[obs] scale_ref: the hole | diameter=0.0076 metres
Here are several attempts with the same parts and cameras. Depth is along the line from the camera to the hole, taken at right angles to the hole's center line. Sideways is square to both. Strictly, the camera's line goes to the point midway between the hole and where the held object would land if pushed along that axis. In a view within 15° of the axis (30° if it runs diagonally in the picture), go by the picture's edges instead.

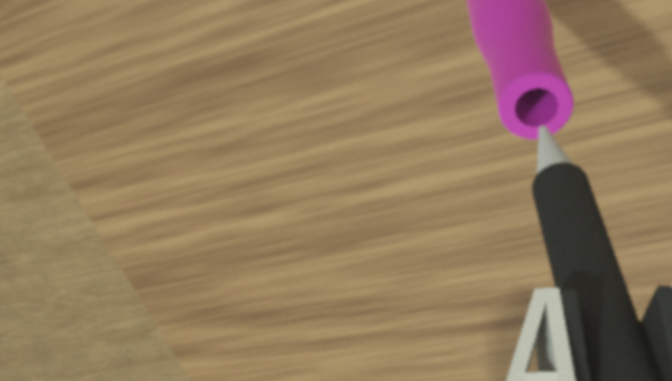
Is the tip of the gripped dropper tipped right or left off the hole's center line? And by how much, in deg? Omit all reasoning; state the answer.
0°

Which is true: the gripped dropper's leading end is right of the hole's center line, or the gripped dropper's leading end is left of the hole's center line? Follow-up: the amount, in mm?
0.0 mm

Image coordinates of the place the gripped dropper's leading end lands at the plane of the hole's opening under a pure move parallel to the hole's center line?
x=536, y=107

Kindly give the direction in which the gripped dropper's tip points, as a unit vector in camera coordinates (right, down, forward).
[-0.01, -0.54, 0.84]

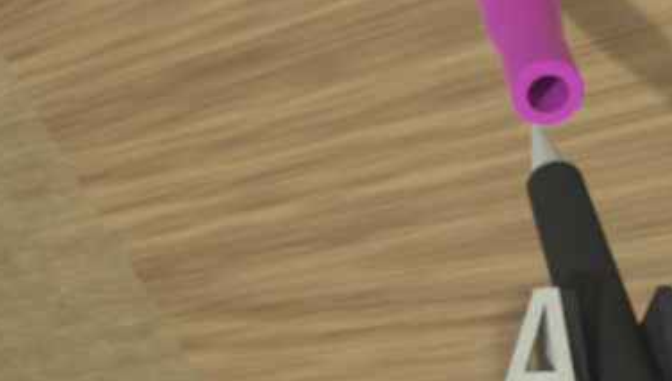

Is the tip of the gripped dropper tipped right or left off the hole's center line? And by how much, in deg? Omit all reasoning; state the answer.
left, 1°

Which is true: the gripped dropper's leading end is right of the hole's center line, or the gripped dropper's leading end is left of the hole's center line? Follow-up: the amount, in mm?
left, 3.5 mm

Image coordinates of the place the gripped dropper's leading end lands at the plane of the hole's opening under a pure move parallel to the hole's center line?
x=527, y=95

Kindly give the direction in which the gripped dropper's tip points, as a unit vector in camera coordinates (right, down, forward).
[-0.03, -0.54, 0.84]

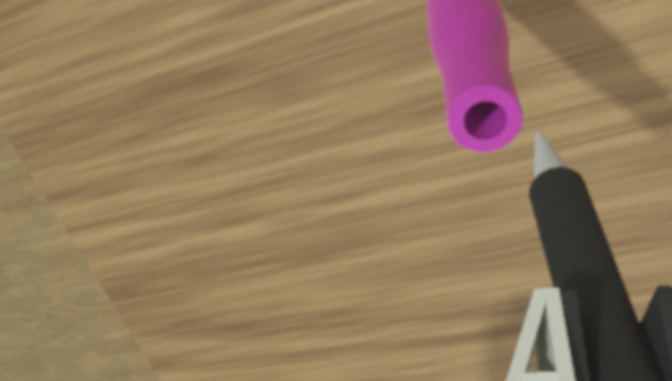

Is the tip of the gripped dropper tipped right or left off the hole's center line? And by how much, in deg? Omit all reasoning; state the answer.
0°

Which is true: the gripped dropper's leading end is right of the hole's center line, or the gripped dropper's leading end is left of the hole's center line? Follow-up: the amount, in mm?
right, 8.1 mm

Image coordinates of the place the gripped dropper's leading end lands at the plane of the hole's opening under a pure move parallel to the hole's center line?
x=534, y=119

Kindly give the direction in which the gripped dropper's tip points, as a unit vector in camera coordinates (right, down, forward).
[-0.02, -0.51, 0.86]

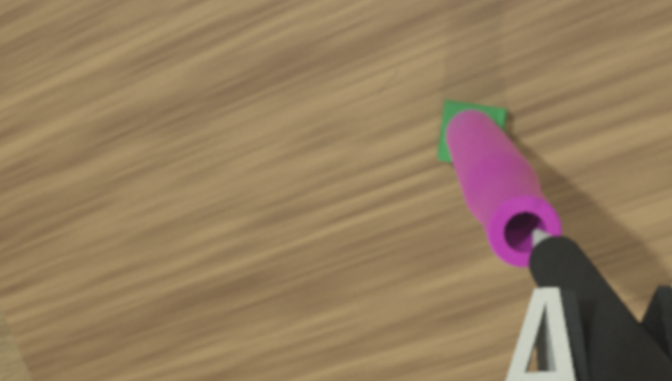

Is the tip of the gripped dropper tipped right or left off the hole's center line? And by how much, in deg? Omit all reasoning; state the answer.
0°

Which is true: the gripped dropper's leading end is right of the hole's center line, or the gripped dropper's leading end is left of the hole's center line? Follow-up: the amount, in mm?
right, 1.8 mm

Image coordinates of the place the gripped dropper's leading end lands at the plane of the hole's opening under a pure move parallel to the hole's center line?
x=534, y=229

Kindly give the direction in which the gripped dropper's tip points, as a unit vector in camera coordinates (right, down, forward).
[-0.01, -0.19, 0.98]
